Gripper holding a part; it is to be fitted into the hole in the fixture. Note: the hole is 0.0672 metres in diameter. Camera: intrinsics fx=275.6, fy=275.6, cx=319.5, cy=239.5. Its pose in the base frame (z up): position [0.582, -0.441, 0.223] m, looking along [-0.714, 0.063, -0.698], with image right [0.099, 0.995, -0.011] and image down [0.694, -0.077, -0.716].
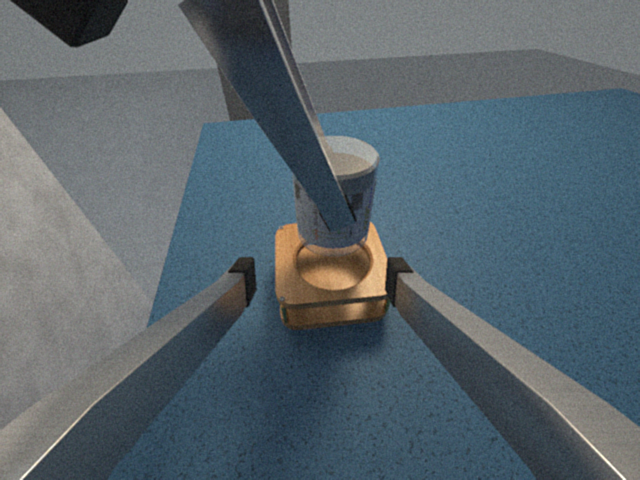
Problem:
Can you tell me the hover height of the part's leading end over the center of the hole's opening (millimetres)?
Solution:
26.9 mm
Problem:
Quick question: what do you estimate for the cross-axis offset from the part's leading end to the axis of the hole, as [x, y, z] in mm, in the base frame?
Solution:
[3.4, 0.3, 0.0]
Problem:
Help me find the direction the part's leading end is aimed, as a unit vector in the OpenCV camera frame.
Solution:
[0.01, 0.72, 0.70]
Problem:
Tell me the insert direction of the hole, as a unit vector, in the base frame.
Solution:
[0.00, 0.00, -1.00]
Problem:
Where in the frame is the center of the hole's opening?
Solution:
[332, 257]
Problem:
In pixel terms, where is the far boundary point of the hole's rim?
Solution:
[333, 231]
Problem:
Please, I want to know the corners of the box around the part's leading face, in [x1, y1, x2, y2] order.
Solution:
[300, 212, 365, 256]
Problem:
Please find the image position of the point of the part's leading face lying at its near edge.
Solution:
[332, 256]
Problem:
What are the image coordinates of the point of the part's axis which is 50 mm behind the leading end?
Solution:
[334, 180]
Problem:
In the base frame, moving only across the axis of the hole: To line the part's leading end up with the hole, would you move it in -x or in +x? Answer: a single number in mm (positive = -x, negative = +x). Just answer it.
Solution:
-3.4
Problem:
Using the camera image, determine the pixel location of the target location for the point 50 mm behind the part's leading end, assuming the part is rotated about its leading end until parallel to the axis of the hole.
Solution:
[334, 180]
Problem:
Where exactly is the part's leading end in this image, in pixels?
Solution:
[332, 232]
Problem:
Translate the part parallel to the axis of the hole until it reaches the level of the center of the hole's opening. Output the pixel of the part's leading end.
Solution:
[332, 254]
